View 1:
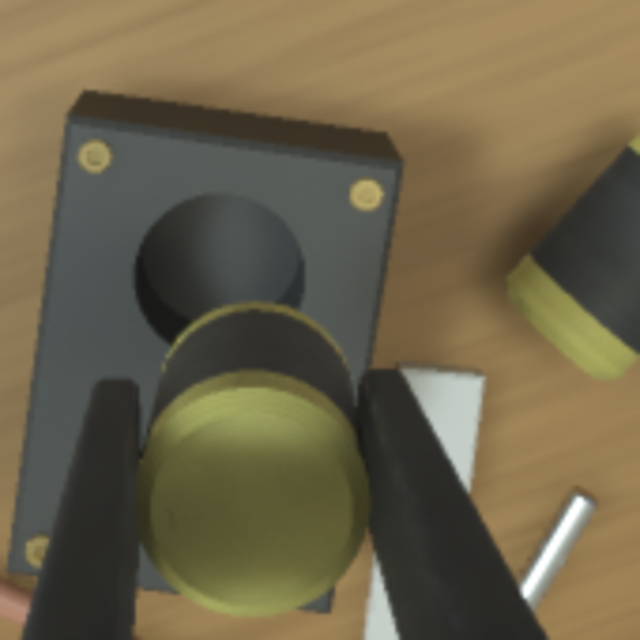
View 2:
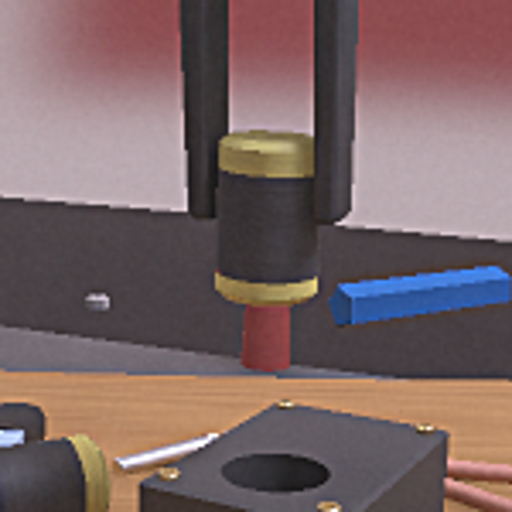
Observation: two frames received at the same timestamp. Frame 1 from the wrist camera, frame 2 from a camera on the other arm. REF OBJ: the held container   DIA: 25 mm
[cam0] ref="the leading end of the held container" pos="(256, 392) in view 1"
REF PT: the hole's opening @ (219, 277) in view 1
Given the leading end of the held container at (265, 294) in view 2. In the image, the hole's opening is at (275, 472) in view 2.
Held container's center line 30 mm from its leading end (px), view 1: (252, 479)
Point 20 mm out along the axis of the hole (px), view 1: (218, 314)
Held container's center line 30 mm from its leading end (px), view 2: (271, 172)
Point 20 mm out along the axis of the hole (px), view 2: (278, 395)
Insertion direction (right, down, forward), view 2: [-0.02, 0.98, 0.21]
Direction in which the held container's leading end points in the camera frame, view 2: [-0.04, 0.97, 0.24]
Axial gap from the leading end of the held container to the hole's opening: 44 mm
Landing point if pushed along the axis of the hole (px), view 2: (260, 465)
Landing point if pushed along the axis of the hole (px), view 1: (251, 296)

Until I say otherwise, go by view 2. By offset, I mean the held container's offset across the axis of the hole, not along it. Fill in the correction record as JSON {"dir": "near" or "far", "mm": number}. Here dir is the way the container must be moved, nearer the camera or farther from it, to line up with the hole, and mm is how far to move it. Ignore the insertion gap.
{"dir": "near", "mm": 5}

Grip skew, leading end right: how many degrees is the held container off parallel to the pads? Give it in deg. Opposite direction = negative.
-3

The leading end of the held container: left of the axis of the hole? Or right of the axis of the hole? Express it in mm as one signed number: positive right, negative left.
-4

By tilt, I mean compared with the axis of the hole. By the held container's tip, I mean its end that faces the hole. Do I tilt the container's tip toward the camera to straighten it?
Yes.

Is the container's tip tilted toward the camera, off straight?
No.

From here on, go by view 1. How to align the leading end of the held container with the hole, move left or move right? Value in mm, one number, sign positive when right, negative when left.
-5

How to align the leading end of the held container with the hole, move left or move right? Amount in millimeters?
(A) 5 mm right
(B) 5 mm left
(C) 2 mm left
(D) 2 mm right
B

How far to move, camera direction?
3 mm toward the camera.

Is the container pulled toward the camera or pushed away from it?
pushed
